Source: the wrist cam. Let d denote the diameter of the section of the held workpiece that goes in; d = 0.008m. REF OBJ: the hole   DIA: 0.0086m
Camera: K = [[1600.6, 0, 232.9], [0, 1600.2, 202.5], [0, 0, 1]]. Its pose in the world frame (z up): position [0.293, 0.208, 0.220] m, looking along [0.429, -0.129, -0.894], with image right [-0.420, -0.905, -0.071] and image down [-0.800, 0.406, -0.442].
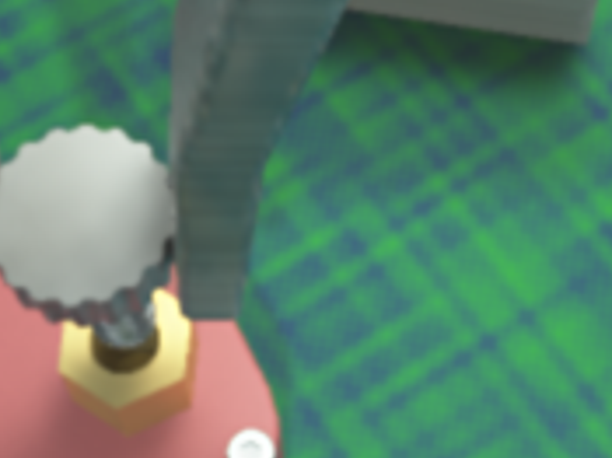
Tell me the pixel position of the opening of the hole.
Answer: (125, 339)
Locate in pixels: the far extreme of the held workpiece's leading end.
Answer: (113, 286)
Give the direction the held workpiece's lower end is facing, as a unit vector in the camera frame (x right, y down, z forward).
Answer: [0.09, 0.42, 0.90]
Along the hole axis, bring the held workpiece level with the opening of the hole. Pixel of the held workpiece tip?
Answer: (131, 336)
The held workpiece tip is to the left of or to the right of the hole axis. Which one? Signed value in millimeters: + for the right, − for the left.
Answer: +0.8
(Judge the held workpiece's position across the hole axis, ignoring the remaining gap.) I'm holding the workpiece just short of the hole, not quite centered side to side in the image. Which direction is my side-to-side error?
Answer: Rightward.
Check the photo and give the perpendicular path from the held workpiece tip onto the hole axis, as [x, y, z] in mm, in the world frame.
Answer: [0.0, 0.8, 0.0]
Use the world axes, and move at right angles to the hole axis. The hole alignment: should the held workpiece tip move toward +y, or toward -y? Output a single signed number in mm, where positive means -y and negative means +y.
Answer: -0.8
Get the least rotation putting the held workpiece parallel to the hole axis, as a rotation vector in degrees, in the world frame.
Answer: [2, 1, 0]
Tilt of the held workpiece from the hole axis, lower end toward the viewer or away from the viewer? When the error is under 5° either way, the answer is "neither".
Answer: neither
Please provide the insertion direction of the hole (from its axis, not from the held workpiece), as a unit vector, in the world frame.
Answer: [0.00, 0.00, -1.00]
